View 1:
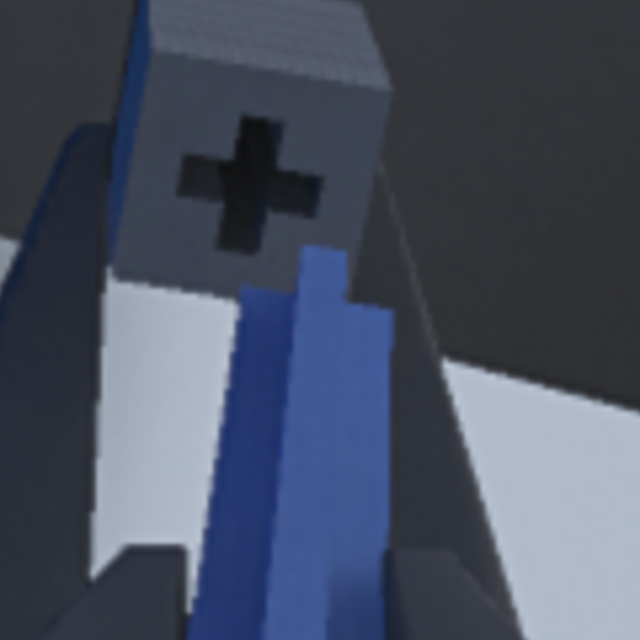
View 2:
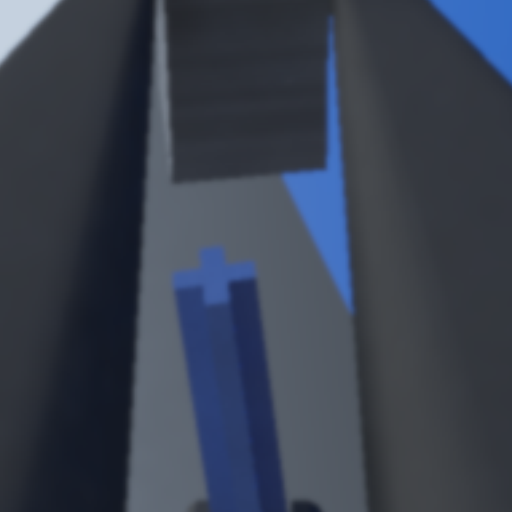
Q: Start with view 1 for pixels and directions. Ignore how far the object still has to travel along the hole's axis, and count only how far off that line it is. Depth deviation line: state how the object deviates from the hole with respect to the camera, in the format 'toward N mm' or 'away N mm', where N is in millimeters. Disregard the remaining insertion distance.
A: away 3.2 mm

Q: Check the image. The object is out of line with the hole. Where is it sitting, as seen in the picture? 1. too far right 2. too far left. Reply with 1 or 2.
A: 1

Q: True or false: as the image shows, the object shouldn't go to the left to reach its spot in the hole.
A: False

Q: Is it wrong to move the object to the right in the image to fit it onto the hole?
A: Yes

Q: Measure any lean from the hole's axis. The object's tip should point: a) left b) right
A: a

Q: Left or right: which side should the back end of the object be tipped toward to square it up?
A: Right
